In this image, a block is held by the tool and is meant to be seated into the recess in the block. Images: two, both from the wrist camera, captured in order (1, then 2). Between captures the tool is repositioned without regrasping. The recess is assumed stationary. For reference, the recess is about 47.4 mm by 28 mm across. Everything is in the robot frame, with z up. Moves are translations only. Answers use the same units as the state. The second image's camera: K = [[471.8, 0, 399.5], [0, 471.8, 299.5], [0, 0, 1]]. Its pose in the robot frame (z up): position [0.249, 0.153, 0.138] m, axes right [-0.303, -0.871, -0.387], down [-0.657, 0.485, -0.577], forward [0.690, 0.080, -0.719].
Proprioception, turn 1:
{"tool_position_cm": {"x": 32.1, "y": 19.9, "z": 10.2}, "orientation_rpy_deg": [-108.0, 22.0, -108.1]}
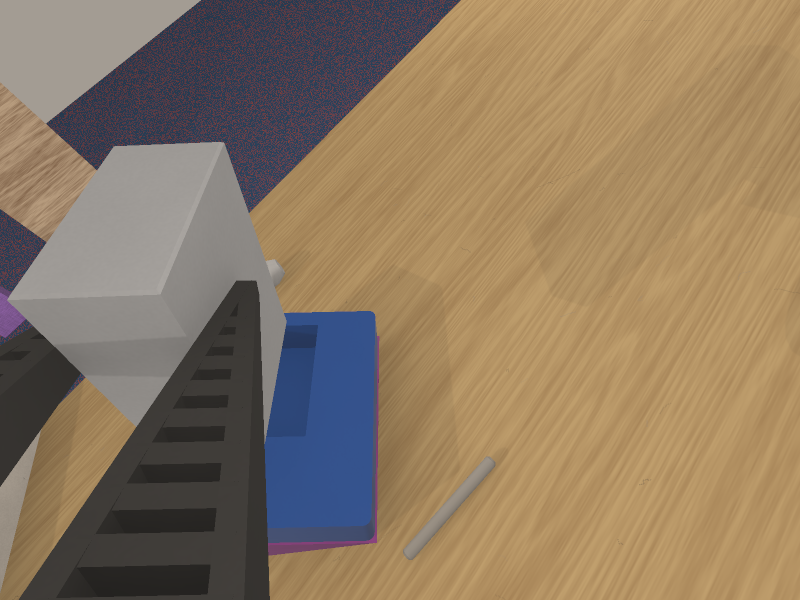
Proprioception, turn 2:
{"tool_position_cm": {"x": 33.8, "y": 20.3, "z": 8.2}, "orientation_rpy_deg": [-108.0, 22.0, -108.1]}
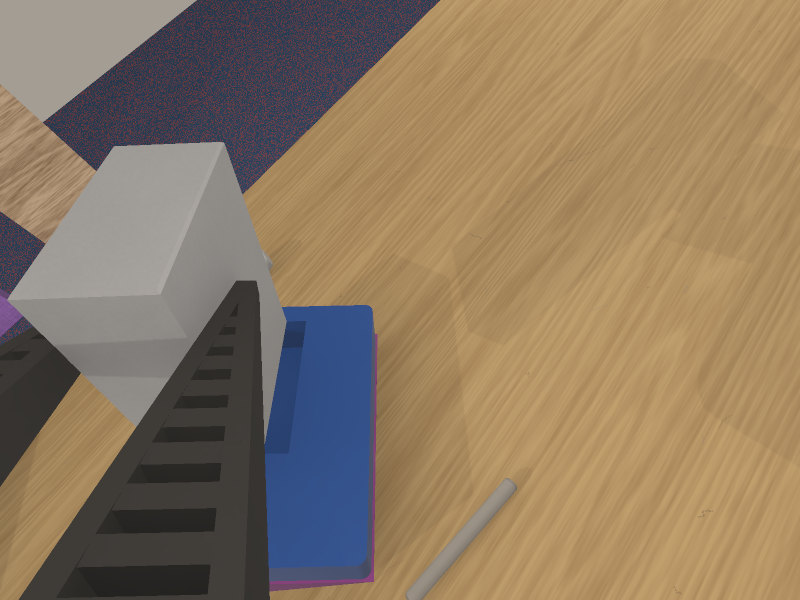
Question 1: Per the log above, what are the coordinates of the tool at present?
{"x": 33.8, "y": 20.3, "z": 8.2}
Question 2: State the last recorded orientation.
[-108.0, 22.0, -108.1]
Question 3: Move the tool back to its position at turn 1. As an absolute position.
{"x": 32.1, "y": 19.9, "z": 10.2}
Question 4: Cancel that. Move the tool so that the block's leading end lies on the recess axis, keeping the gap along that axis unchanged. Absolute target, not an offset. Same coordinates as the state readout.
{"x": 34.7, "y": 20.0, "z": 8.2}
